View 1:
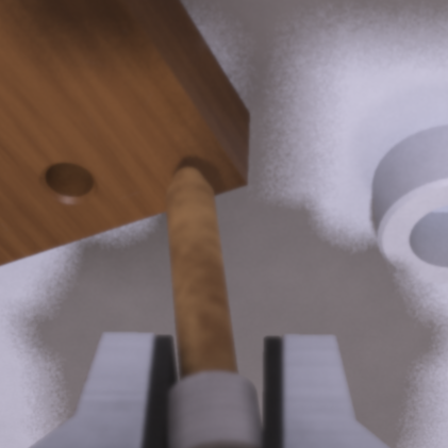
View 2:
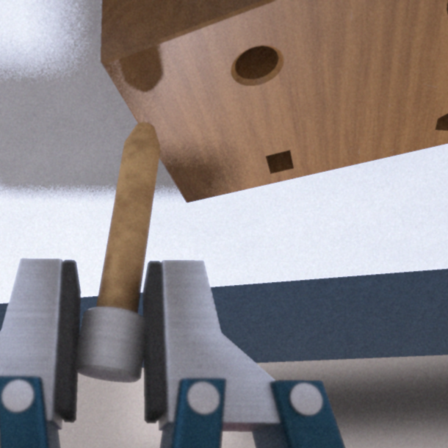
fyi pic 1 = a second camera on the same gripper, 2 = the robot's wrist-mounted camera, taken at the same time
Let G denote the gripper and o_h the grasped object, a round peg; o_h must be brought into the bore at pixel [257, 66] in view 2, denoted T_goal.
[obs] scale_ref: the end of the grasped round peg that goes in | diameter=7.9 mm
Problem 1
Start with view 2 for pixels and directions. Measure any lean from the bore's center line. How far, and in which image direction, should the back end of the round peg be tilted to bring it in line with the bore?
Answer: 8.2° to the right
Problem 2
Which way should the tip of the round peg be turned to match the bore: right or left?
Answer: Left
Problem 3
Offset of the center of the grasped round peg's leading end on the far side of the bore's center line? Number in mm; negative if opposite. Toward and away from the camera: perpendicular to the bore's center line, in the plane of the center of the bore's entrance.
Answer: 4.5
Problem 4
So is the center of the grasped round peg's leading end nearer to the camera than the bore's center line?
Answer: No
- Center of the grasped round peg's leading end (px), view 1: (187,177)
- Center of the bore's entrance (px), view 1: (68,183)
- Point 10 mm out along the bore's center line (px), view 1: (59,224)
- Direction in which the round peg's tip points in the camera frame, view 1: [-0.13, -0.73, 0.67]
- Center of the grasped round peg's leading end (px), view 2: (144,129)
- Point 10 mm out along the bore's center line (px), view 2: (262,104)
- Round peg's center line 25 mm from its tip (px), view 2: (129,230)
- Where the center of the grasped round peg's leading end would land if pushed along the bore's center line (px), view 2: (144,100)
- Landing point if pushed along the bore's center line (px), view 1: (190,144)
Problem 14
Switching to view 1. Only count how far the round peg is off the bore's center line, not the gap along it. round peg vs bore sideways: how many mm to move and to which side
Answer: 19.8 mm, left
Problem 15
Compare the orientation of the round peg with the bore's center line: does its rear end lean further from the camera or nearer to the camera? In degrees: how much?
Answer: 3.3 degrees nearer
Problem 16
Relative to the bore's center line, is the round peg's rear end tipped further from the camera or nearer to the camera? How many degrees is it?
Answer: 3.3 degrees nearer
